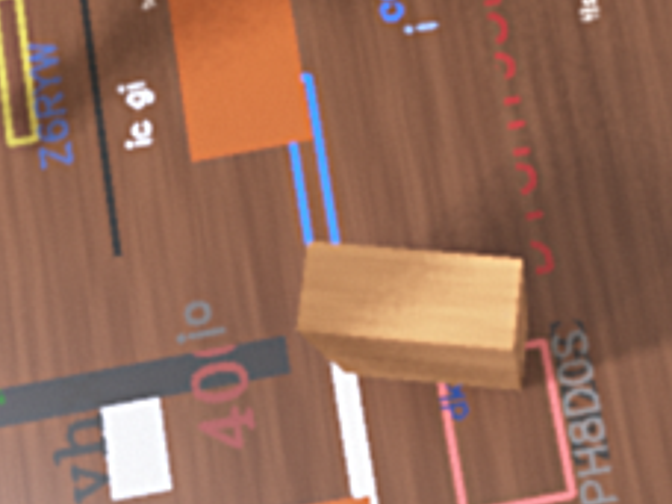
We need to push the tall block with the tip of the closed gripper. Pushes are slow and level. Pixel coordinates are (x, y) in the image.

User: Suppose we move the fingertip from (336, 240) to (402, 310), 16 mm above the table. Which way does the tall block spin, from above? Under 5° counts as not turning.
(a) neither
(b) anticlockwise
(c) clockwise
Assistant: b
